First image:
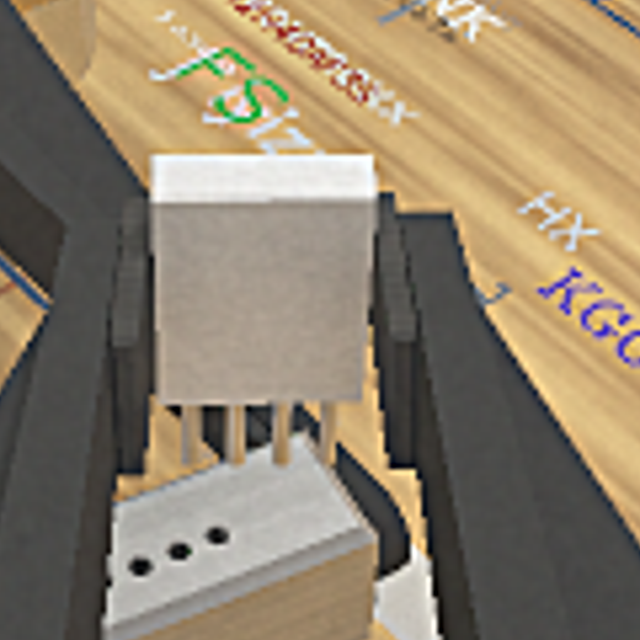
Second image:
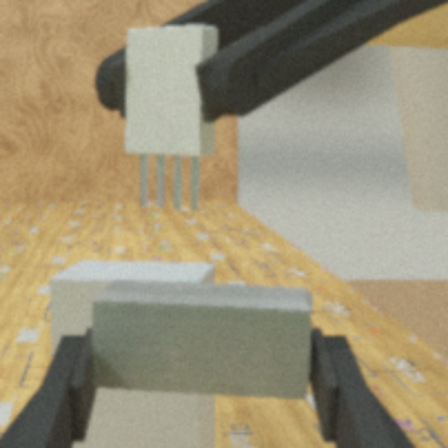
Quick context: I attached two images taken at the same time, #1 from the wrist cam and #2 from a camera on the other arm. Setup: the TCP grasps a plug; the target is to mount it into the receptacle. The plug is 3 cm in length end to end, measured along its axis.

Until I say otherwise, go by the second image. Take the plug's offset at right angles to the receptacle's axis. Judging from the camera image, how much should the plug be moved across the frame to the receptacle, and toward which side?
7 mm toward the right

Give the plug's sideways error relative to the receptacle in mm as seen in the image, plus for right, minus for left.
-7 mm

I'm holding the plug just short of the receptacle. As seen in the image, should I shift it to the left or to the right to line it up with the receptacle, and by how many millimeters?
To the right, 7 mm

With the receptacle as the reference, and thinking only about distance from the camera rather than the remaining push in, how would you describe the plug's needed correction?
Closer to the camera

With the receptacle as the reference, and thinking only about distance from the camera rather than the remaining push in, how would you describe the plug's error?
Further from the camera than the target

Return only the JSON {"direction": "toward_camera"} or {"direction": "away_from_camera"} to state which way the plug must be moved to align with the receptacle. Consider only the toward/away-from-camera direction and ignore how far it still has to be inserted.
{"direction": "toward_camera"}
